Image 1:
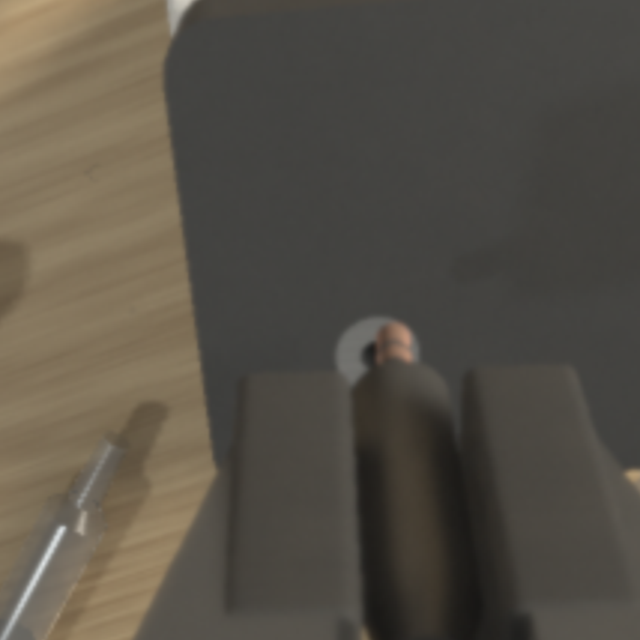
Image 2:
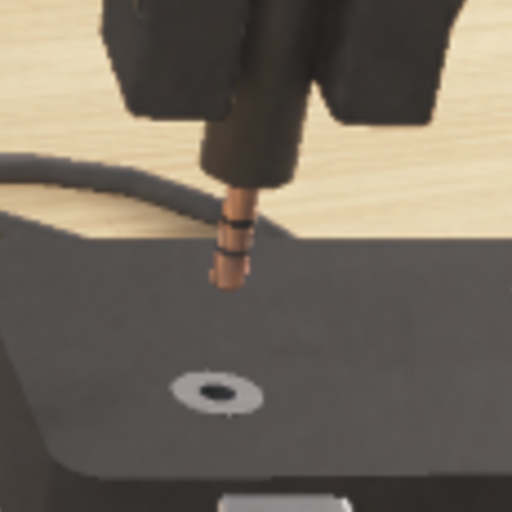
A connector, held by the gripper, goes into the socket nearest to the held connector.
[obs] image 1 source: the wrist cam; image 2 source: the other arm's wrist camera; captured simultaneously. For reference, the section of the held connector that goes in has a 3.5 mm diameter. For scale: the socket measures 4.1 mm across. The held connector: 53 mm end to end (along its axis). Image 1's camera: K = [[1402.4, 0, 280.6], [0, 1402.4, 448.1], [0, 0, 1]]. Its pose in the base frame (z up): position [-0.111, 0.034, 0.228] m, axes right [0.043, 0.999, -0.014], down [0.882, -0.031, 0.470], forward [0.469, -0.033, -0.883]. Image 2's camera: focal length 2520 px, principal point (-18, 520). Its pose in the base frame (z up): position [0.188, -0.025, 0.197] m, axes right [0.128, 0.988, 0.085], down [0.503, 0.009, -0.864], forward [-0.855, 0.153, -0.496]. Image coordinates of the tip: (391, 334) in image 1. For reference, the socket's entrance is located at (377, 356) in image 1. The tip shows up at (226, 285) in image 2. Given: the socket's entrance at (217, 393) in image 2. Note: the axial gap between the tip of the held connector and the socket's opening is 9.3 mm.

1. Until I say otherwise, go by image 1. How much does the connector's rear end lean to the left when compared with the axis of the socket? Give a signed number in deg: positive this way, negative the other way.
1
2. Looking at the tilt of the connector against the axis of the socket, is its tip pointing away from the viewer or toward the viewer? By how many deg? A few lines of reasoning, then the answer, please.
If it were straight, the connector would be seen about 24° from end-on
It's seen about 30° from end-on
Its rear end leans 30 - 24 = 6° away from the viewer, so its tip points toward the viewer
=> 6 degrees toward
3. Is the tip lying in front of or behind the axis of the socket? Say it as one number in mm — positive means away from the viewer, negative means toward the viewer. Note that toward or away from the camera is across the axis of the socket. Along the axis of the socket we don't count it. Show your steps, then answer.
Image 1: tip at (391, 334), socket at (377, 356)
Image 2: tip at (226, 285), socket at (217, 393)
Let g be the gap along the axis, d the offset away from image 1's camera, and s the offset to the right in image 1
s ≈ 1.9 mm
In image 1 it looks -2.1 mm out along the axis: 0.41 g + 0.91 d - 0.01 s = -2.1
In image 2 it looks 11.4 mm out along the axis: 0.9 g - 0.41 d + 0.16 s = 11.4
Solving: g = 9.4 mm, d = -6.5 mm
=> -6.5
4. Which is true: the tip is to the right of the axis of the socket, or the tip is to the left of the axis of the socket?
Right
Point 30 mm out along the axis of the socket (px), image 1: (391, 482)
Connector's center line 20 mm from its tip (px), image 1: (402, 436)
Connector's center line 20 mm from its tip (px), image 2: (256, 114)
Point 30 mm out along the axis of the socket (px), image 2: (256, 123)
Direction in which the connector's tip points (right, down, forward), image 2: [-0.09, 0.81, 0.58]
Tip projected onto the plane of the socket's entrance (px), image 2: (215, 364)
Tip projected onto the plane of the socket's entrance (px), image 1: (387, 302)
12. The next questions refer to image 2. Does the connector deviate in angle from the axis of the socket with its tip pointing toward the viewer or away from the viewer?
Away
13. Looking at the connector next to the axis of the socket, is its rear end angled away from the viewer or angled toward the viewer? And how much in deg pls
6 degrees toward
